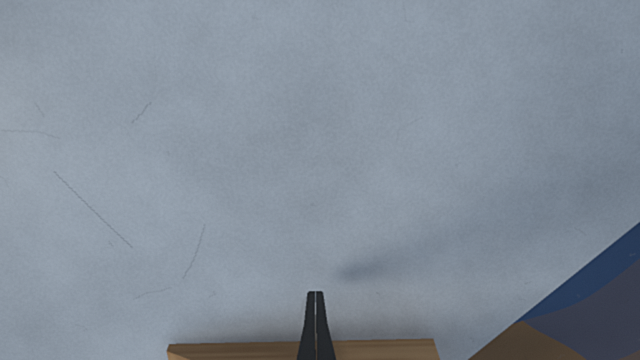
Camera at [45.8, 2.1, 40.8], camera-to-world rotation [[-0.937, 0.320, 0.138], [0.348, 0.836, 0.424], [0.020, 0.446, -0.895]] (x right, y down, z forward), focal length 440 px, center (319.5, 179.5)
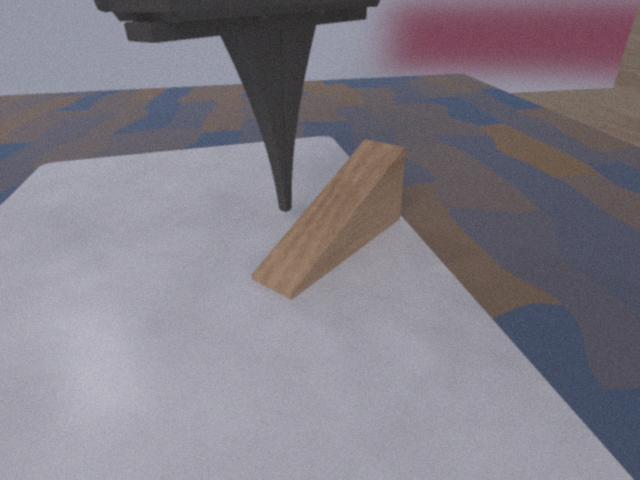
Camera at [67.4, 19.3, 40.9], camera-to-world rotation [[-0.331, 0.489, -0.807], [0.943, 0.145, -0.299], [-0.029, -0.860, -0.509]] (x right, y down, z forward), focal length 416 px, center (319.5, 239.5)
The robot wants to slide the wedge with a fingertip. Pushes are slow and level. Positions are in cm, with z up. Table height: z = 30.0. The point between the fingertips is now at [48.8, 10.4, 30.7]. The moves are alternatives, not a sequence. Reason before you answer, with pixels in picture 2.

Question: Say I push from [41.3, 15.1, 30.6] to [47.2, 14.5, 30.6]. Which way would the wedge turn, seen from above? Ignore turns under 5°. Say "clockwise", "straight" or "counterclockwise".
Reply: Center of mass: [349, 211]
Path: [395, 171] to [363, 207]
The line of the push goes through the center of mass.
That leaves almost no lever to turn it.
Answer: straight

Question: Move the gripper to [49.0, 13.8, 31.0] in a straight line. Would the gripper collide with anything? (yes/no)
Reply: Path of the gripper's tip: [285, 210] to [342, 213]
Height above the table: 0.7 cm to 1.0 cm
After 2.3 cm, a finger hits the wedge at [333, 176].
Answer: yes
